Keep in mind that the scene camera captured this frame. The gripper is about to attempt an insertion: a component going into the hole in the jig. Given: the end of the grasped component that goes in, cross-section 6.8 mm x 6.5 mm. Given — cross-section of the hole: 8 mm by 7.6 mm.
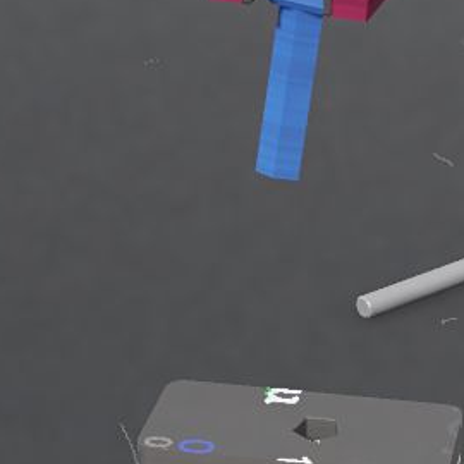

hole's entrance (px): (317,428)
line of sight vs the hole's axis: 58.7 degrees
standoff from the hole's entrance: 45.5 mm
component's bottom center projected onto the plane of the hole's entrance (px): (284,417)
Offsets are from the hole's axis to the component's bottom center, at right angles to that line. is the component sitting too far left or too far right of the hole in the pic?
too far left
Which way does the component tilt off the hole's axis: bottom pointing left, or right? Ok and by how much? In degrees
9.2 degrees left
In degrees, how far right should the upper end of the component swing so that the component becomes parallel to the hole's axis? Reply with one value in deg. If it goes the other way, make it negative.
-9.2
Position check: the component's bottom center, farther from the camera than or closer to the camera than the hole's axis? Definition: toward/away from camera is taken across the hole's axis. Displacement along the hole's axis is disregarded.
farther
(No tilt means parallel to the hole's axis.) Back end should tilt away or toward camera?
toward
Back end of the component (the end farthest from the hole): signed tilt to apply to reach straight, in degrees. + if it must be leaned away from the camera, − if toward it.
-13.1°
